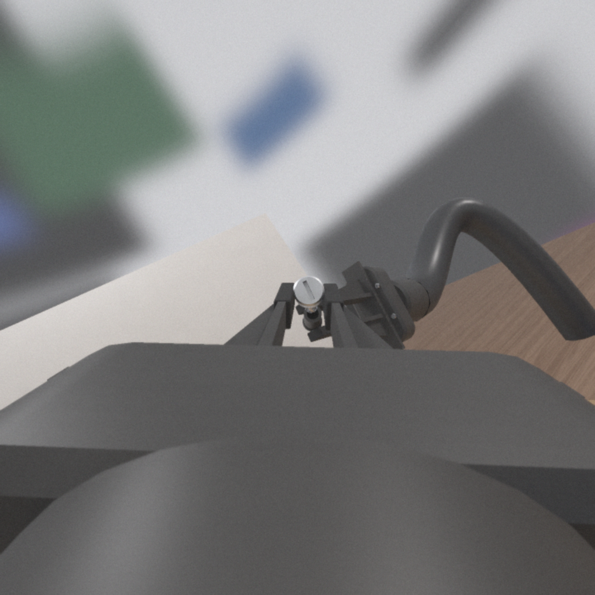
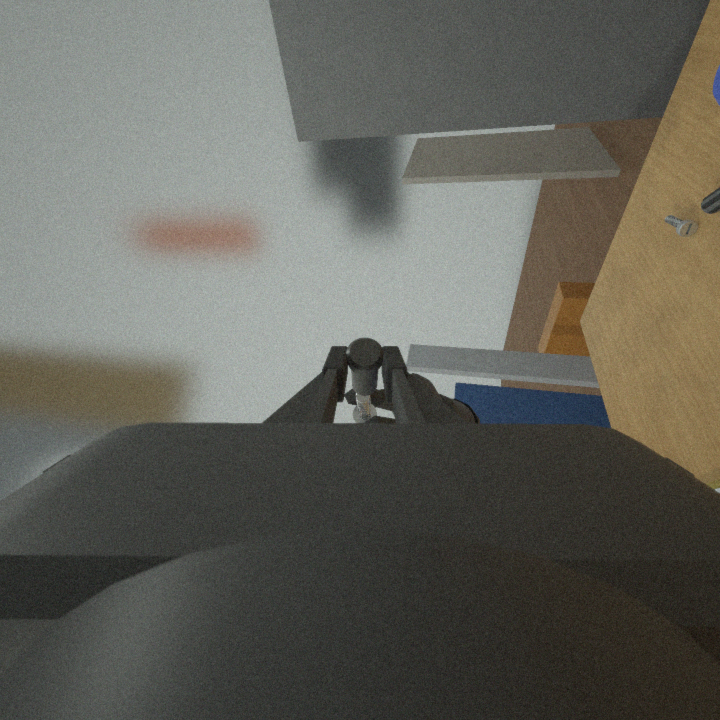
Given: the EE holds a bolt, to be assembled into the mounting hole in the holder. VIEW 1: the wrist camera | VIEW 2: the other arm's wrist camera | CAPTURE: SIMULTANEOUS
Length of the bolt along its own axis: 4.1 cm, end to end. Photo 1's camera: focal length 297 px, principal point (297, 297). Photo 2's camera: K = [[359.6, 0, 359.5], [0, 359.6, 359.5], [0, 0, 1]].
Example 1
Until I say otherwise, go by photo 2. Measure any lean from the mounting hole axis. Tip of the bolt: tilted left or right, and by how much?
Left by 2°
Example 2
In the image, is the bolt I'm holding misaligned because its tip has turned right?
No
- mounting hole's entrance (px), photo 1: (312, 313)
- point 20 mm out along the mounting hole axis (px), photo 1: (313, 306)
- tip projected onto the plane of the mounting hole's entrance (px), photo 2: (362, 382)
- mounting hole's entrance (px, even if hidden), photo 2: (364, 384)
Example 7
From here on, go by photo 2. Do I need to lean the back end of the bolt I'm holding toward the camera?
Yes.
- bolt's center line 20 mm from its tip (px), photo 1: (310, 299)
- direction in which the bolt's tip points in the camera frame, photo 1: [0.07, 0.22, 0.97]
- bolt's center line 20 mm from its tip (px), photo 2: (364, 406)
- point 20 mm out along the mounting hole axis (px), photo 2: (364, 398)
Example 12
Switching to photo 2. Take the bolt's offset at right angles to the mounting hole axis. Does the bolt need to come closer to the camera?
Yes.
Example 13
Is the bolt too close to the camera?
No.
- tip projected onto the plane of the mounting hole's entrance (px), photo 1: (310, 312)
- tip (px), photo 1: (311, 306)
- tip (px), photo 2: (362, 395)
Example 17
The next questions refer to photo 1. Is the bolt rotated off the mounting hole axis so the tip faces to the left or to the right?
right
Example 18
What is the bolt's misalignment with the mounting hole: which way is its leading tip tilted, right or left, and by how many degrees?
Right, 2 degrees
